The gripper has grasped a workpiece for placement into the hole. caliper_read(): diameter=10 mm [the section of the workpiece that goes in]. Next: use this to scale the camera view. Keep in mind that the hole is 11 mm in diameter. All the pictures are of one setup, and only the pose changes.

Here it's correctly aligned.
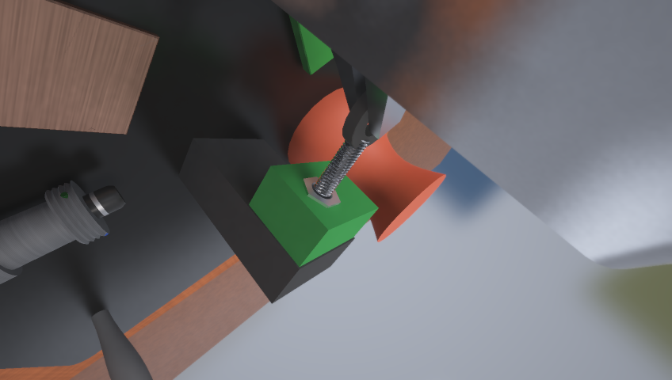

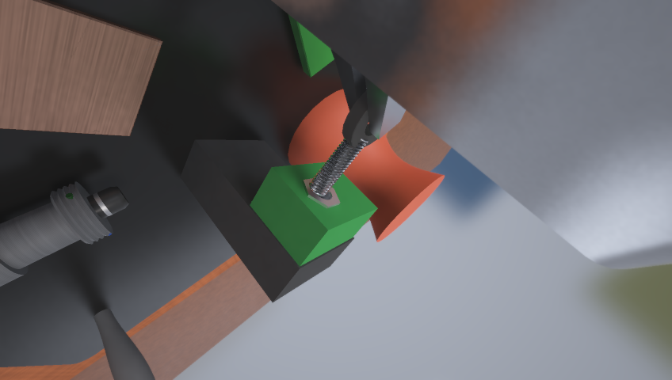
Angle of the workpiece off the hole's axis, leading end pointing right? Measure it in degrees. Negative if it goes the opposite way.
-3
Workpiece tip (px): (317, 189)
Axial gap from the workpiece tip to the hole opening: 2.0 mm

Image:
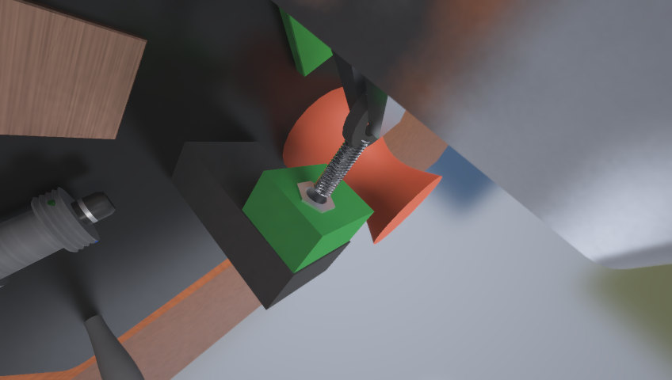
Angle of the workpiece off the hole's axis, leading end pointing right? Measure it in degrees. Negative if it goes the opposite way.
0
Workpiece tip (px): (321, 190)
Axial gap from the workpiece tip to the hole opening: 2.3 mm

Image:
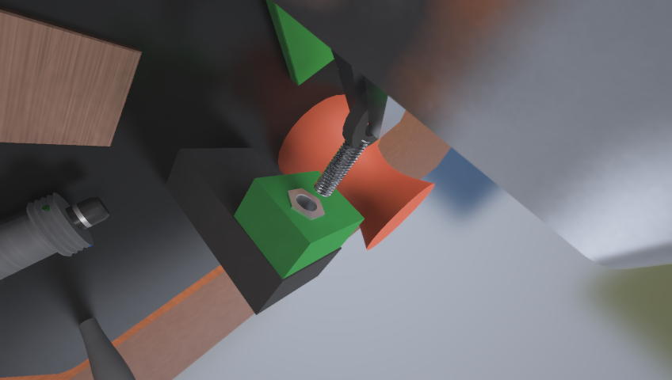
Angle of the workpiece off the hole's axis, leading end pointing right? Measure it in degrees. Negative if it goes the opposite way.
0
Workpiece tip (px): (321, 190)
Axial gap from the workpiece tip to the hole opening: 9.0 mm

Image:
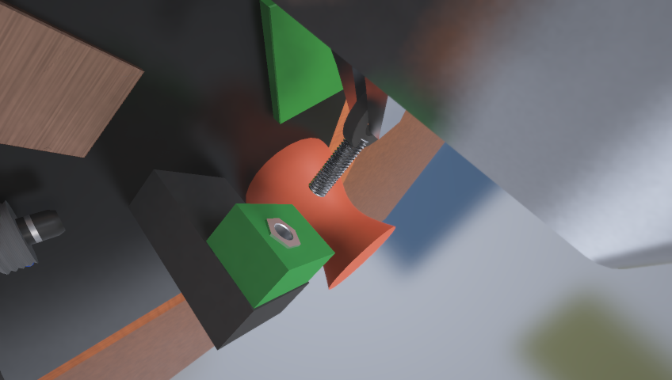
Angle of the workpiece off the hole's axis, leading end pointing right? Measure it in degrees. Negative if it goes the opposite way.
2
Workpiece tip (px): (316, 190)
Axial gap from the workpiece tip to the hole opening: 28.4 mm

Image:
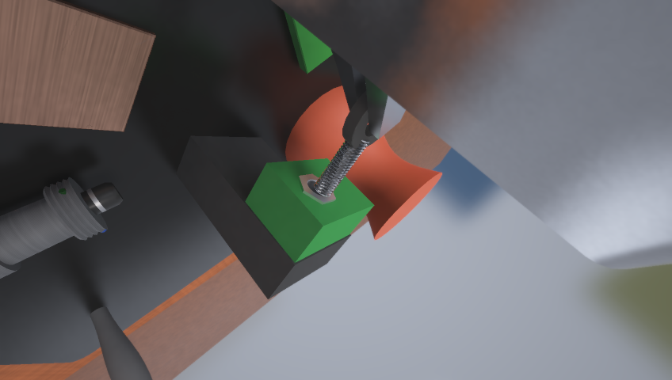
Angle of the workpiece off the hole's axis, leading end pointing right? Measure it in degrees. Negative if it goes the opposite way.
0
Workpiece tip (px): (322, 190)
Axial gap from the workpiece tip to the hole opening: 1.0 mm

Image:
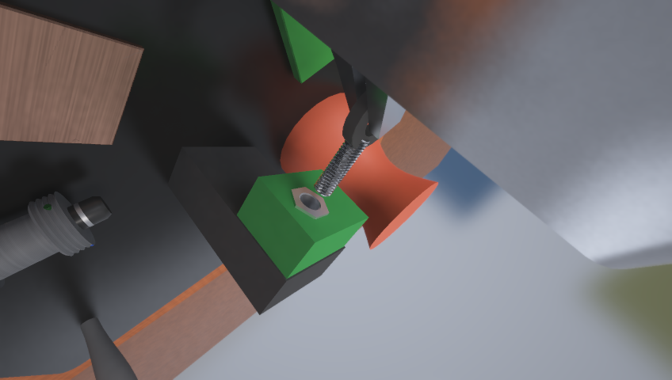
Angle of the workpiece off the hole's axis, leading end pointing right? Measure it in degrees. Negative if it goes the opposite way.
0
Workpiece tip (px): (322, 190)
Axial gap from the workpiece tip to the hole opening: 6.7 mm

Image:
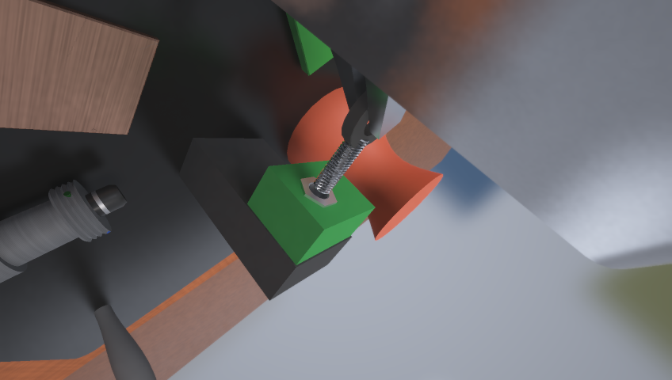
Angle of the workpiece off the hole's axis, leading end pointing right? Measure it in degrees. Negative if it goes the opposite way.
-1
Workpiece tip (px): (321, 187)
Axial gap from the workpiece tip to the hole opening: 2.4 mm
